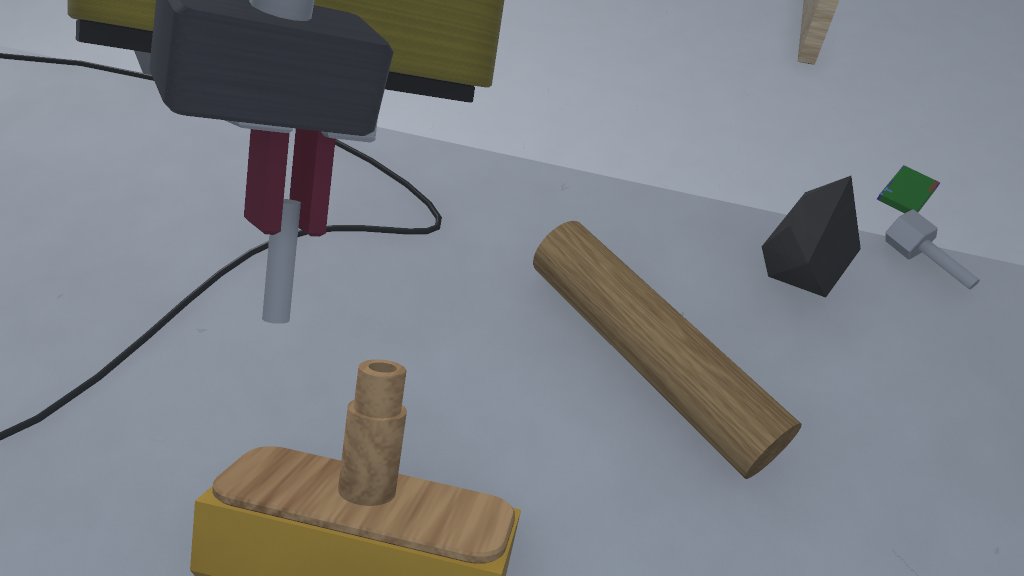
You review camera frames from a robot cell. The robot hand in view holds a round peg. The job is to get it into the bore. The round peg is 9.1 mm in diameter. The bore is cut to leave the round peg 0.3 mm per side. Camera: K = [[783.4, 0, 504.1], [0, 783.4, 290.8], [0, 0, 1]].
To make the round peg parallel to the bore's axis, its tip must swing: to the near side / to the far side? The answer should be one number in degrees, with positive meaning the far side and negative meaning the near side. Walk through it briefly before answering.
If it were straight, the round peg would be seen about 73° from end-on
It's seen about 73° from end-on
Its rear end leans 73 - 73 = 0°
Answer: 0

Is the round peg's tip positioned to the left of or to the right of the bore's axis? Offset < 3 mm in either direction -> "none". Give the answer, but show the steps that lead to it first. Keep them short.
Tip at [275, 319], bore at [382, 367]
Gap along the axis ≈ 10.5 mm
Pushed straight in, it lands at [273, 348]
Its miss has a component of 111.0 px left
Scale that way ≈ 2.96 px/mm
Offset = 111.0 / 2.96 = 37.5 mm
Answer: left

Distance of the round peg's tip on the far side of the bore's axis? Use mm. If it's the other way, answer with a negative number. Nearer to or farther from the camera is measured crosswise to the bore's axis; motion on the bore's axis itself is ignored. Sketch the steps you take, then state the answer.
Tip at [275, 319], bore at [382, 367]
Gap along the axis ≈ 10.5 mm
Pushed straight in, it lands at [273, 348]
Its miss has a component of 9.4 px to the far side
Scale that way ≈ 0.99 px/mm
Offset = 9.4 / 0.99 = 9.5 mm
Answer: 9.5

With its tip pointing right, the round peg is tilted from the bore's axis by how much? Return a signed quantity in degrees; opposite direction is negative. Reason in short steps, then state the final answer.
Tip at [275, 319]
30 mm back along its center line: [283, 234]
If it were straight, that would be at [283, 234]
The difference has a component of 0.1 px left
At about 3.11 px/mm, that's 0.1 / 3.11 = 0.0 mm
Its rear end leans asin(0.0 / 30) = 0° that way
Answer: 0

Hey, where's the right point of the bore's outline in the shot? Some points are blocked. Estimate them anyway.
[396, 368]

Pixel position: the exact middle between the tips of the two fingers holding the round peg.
[283, 229]

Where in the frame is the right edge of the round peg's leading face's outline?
[289, 320]

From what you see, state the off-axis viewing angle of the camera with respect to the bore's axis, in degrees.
70°
